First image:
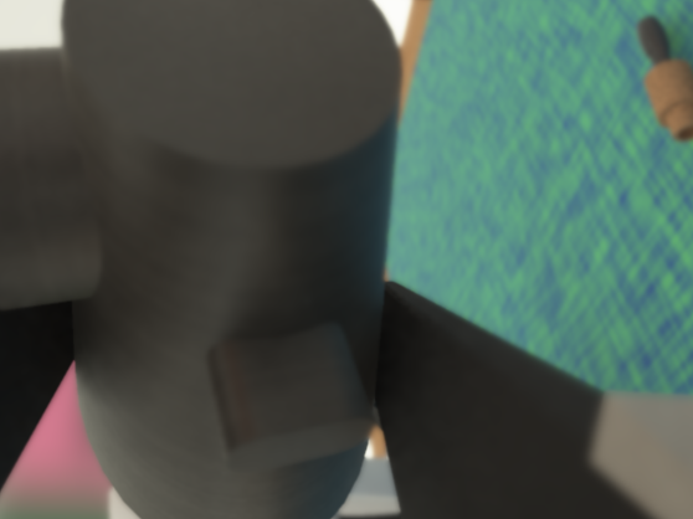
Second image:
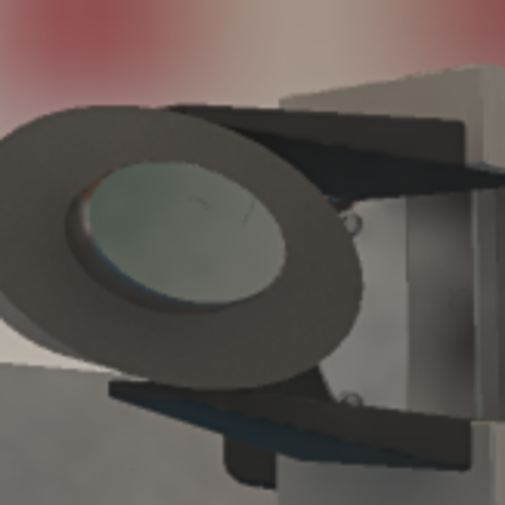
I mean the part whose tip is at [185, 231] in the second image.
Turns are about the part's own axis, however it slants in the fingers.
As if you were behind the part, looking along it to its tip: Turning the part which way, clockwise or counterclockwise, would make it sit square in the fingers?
clockwise

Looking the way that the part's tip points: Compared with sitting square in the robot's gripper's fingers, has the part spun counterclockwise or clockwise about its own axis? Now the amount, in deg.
counterclockwise, 16 deg

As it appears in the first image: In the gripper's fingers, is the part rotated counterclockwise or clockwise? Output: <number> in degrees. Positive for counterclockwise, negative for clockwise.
16

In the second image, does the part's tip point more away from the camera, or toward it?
toward
